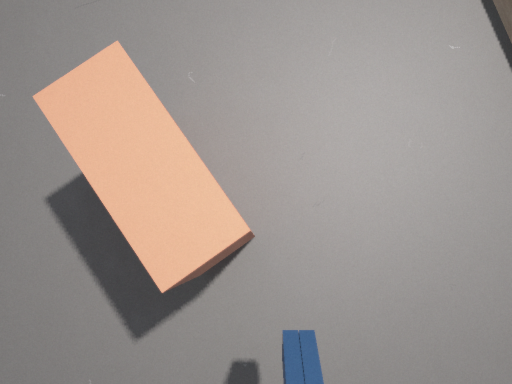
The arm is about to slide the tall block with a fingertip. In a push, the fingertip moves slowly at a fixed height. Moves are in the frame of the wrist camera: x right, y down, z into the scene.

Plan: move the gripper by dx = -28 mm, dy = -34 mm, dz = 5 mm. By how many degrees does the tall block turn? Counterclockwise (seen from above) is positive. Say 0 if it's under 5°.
0

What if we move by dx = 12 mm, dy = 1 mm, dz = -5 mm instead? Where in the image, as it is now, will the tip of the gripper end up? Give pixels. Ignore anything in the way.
(344, 351)

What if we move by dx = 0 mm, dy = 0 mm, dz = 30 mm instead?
(289, 313)

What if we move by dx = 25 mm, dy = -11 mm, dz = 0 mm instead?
(382, 305)

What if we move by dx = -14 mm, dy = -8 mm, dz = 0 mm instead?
(249, 315)

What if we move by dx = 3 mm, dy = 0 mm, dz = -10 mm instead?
(313, 356)

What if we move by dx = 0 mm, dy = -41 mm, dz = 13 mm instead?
(292, 199)

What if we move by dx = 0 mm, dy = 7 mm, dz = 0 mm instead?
(297, 366)
